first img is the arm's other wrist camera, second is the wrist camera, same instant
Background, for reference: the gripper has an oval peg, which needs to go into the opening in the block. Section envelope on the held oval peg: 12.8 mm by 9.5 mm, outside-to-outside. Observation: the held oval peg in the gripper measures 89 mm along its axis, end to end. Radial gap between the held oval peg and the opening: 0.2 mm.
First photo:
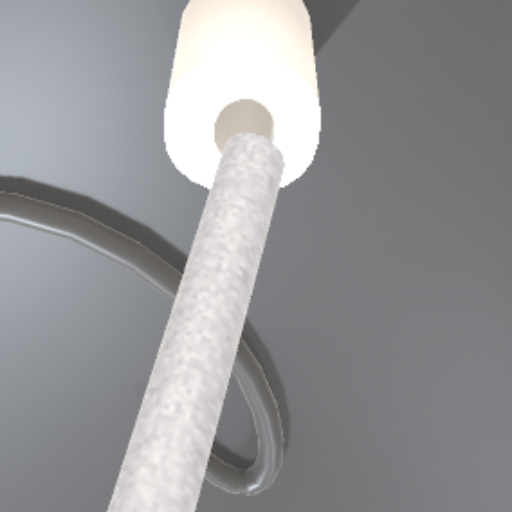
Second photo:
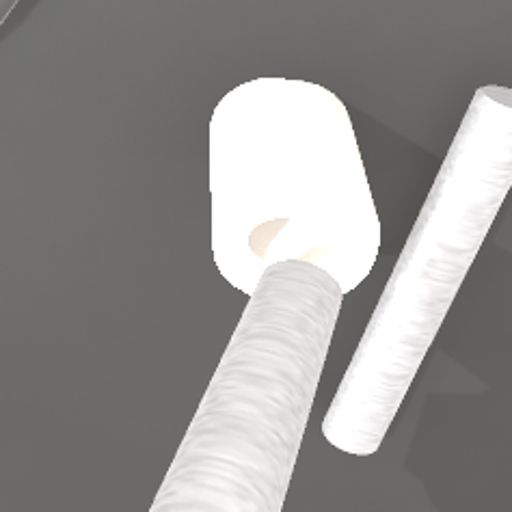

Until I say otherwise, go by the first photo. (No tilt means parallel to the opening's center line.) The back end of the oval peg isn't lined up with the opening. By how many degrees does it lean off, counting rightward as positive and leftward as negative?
-12.1°
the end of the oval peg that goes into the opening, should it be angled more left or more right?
left
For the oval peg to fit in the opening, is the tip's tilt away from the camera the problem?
No
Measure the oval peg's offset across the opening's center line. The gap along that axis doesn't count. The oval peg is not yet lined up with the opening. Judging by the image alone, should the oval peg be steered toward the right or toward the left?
Toward the left
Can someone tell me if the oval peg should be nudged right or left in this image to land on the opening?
It should be nudged left.
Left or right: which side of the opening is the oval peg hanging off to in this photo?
right
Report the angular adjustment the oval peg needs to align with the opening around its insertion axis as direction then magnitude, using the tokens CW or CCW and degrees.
CW 3.9
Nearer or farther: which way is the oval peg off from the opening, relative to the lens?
Nearer
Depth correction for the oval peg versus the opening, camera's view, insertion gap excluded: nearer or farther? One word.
farther
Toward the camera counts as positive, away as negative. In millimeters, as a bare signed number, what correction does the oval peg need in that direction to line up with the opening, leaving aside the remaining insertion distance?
-1.4
